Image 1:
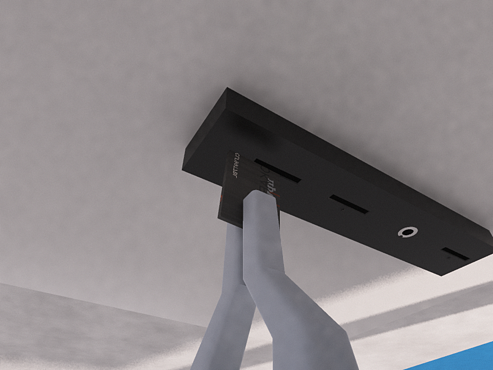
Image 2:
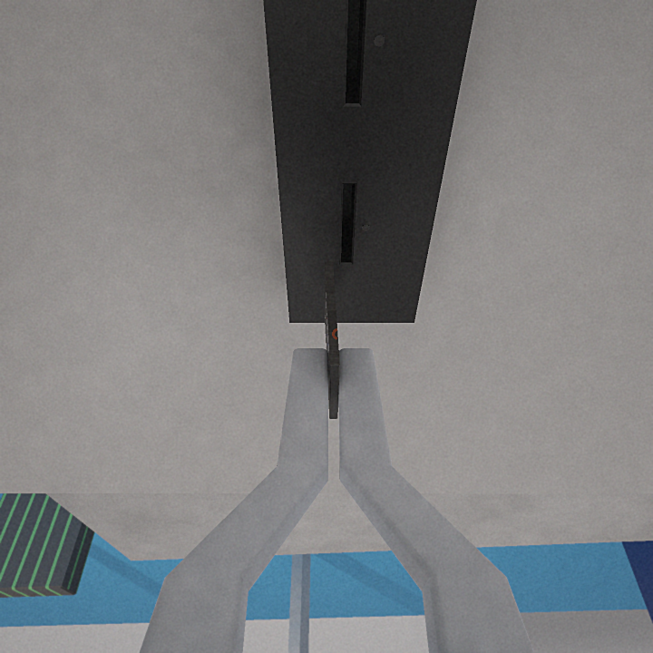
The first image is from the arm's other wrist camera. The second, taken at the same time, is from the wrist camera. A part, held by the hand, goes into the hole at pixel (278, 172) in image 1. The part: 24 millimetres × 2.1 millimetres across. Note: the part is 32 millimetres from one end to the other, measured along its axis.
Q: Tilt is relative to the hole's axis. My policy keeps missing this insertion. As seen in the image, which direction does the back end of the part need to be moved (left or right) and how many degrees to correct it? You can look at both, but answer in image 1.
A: Right, 4 degrees
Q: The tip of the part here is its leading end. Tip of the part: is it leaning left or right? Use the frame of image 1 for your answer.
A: Right.
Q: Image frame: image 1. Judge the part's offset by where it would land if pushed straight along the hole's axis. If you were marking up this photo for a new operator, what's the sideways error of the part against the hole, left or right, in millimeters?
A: Left, 9.8 mm
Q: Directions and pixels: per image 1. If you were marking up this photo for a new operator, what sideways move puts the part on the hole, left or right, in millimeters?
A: Right, 9.8 mm
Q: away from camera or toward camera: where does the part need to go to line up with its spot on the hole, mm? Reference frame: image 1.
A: away from camera, 13.6 mm
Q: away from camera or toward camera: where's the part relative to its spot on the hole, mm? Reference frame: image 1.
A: toward camera, 13.6 mm
